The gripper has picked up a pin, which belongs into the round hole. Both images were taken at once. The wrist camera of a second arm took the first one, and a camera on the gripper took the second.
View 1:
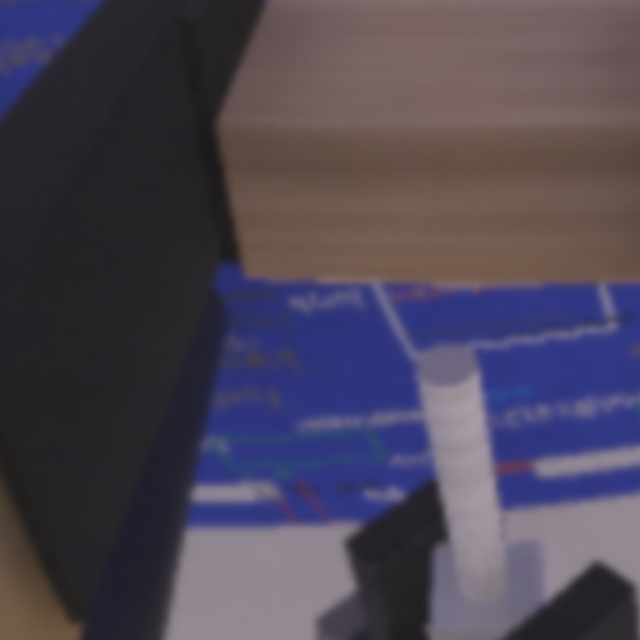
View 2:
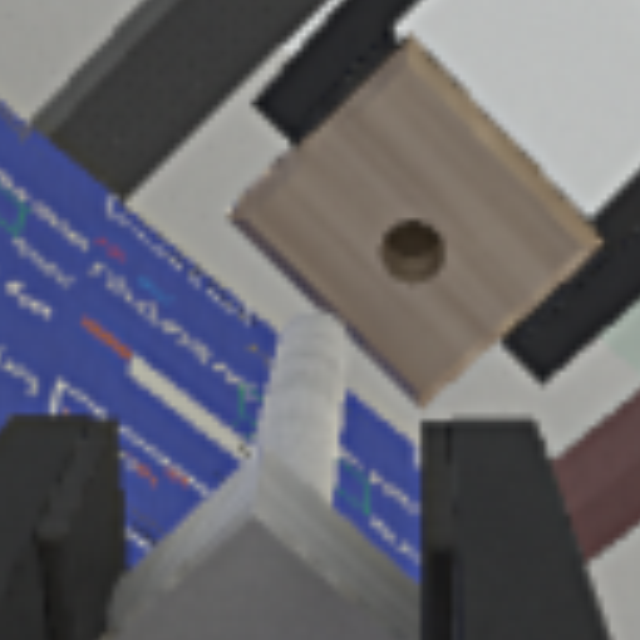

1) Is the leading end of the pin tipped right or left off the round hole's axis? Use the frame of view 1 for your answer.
Left
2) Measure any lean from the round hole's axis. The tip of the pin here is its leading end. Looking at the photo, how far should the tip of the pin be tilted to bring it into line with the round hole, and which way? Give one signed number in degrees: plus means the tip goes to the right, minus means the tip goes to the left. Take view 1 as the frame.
3°
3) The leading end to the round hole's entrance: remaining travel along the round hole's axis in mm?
31.5 mm
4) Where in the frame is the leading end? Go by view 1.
(446,365)
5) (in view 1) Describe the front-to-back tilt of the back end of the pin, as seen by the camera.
Leaning away from the camera
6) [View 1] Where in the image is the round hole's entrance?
(480,175)
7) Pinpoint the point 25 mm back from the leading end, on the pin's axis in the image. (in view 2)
(294,455)
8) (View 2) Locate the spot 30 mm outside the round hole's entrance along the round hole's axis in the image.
(412,323)
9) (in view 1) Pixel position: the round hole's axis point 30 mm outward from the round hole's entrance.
(492,407)
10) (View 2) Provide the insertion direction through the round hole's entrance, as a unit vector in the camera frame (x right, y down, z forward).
[-0.01, -0.27, 0.96]
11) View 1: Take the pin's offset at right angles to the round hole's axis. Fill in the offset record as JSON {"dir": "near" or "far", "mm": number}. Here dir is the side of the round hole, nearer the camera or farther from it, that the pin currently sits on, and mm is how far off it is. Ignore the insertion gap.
{"dir": "far", "mm": 7.9}
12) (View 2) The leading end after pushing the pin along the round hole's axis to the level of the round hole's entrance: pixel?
(332,265)
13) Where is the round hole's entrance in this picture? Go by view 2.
(413,252)
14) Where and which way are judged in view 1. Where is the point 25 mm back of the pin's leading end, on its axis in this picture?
(469,497)
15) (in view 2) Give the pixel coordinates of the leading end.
(314,344)
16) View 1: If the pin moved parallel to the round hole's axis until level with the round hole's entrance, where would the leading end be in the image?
(427,127)
